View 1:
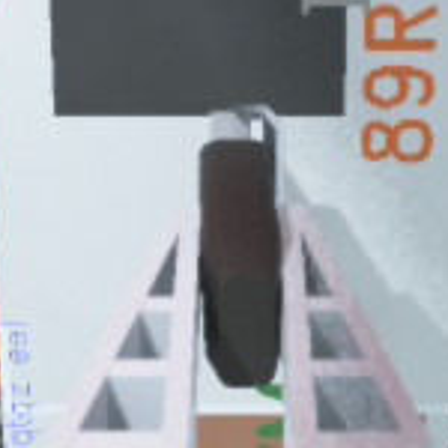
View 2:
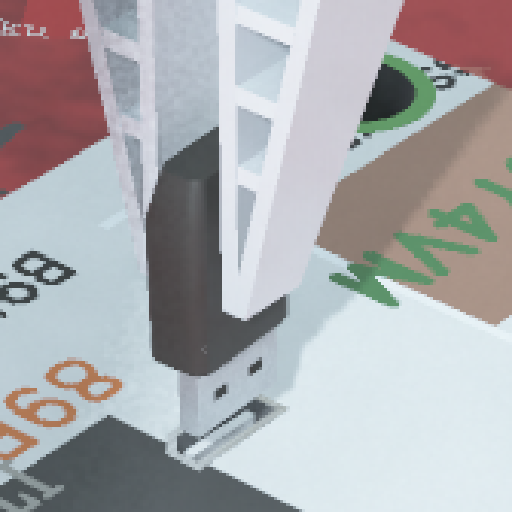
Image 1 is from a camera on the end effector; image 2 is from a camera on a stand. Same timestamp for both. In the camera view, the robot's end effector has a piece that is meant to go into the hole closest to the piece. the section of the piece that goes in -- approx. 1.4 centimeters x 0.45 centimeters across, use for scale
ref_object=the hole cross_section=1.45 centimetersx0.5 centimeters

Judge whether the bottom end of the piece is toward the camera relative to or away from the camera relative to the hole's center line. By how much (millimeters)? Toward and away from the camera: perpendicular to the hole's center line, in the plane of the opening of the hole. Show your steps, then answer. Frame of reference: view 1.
View 1: tip at [228, 163], hole at [256, 163]
View 2: tip at [223, 404], hole at [220, 427]
Let g be the gap along the axis, d the offset away from view 1's camera, and s the offset to the right in view 1
s ≈ -3.5 mm
In view 1 it looks -0.1 mm out along the axis: 0.53 g + 0.85 d + 0.02 s = -0.1
In view 2 it looks 2.6 mm out along the axis: 0.82 g + 0.46 d + 0.34 s = 2.6
Solving: g = 7.1 mm, d = -4.5 mm
Answer: toward, 4.5 mm

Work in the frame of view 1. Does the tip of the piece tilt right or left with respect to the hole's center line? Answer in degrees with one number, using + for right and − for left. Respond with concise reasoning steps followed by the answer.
Tip at [228, 163]
30 mm back along its center line: [245, 315]
If it were straight, that would be at [226, 328]
The difference has a component of 18.8 px right
At about 9.91 px/mm, that's 18.8 / 9.91 = 1.9 mm
Its back end leans asin(1.9 / 30) = 4° that way, so its tip points left
Answer: -4

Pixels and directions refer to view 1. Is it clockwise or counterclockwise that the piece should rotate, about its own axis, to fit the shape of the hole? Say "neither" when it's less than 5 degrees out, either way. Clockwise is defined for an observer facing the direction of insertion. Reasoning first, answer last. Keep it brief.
Across its tip, its midline runs from [210, 164] to [247, 162]
Matched to the hole, that would run from [210, 164] to [247, 162]
So it's rolled about 0°
Answer: neither

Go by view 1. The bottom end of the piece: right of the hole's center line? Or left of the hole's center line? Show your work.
Tip at [228, 163], hole at [256, 163]
Gap along the axis ≈ 7.1 mm
Pushed straight in, it lands at [229, 132]
Its miss has a component of 27.5 px left
Scale that way ≈ 7.85 px/mm
Offset = 27.5 / 7.85 = 3.5 mm
Answer: left

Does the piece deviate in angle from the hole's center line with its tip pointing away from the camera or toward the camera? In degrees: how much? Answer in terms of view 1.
away, 3 degrees

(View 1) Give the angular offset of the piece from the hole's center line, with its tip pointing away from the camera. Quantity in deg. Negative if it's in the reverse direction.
+3

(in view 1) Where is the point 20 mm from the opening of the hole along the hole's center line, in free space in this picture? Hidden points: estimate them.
[258, 261]

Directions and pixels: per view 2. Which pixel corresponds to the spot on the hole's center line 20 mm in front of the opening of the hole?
[229, 279]

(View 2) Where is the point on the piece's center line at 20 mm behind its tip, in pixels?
[217, 252]

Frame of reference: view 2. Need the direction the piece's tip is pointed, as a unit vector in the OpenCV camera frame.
[0.06, 0.79, 0.62]

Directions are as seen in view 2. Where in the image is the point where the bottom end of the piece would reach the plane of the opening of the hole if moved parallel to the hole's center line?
[220, 455]
